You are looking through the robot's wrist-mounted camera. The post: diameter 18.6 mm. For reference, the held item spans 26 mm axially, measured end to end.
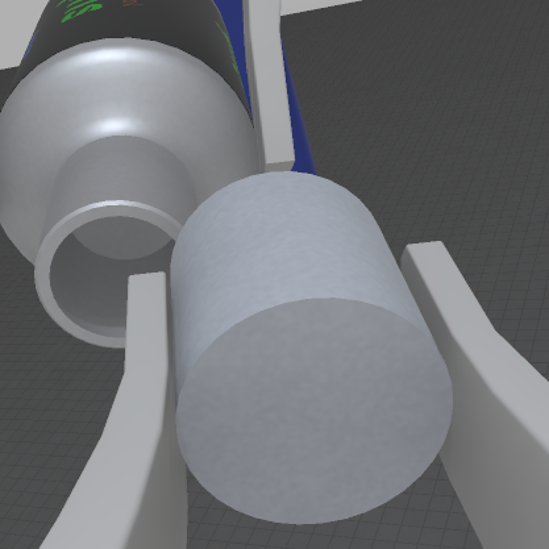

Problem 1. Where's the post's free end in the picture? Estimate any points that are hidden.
(119, 278)
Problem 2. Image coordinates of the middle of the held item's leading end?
(278, 270)
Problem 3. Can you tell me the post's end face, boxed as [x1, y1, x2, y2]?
[34, 201, 204, 350]
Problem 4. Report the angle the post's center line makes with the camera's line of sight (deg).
29°
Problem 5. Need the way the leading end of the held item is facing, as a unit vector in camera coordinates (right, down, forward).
[-0.06, -0.45, 0.89]
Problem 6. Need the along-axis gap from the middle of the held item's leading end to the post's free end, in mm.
1.3 mm
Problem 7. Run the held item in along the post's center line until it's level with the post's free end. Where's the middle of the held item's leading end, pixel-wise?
(276, 264)
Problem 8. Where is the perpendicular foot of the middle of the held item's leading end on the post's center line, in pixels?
(119, 284)
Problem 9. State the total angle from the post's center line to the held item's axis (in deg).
0°
